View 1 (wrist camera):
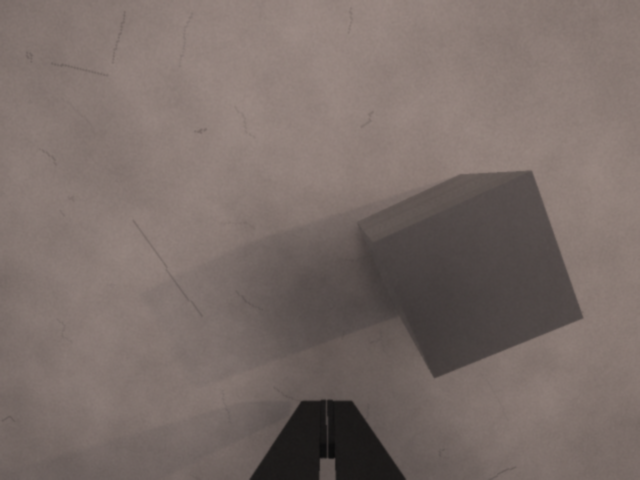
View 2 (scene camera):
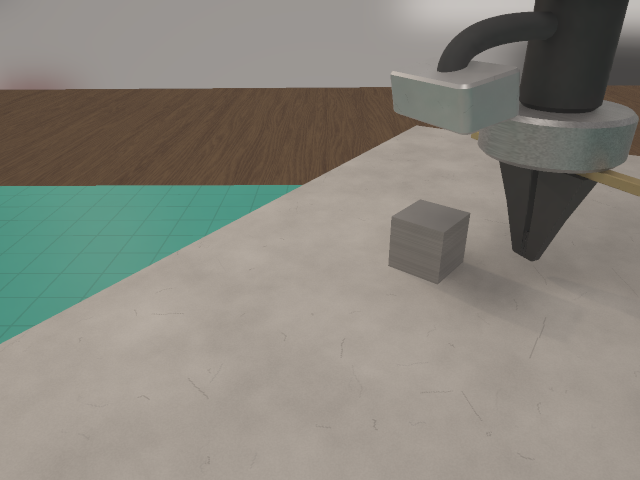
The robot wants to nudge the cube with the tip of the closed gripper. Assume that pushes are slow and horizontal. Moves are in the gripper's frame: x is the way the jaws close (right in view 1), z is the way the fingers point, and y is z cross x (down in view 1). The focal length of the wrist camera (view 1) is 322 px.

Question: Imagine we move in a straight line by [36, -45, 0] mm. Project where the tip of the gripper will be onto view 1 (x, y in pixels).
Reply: [438, 281]

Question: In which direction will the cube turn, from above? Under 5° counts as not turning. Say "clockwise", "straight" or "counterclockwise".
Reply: counterclockwise

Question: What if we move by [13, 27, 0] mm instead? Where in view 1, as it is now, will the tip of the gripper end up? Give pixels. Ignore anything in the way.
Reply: [362, 472]

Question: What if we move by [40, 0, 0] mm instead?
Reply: [442, 406]

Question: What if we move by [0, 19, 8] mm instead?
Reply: [327, 435]
